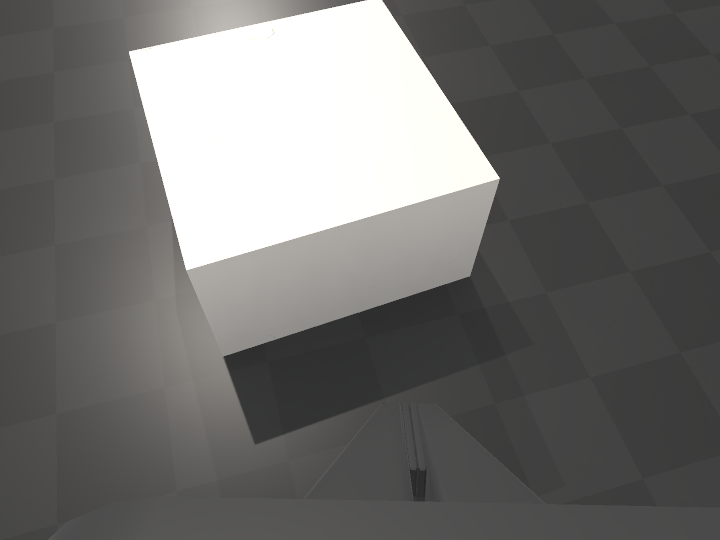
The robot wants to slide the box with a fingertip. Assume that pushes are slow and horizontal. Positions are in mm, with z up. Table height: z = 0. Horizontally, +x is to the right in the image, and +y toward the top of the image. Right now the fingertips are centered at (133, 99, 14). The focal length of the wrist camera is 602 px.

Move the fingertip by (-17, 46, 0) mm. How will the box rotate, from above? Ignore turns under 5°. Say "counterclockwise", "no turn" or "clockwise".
no turn

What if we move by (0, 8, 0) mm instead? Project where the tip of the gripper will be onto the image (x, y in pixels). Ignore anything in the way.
(406, 378)

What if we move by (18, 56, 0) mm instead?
(470, 194)
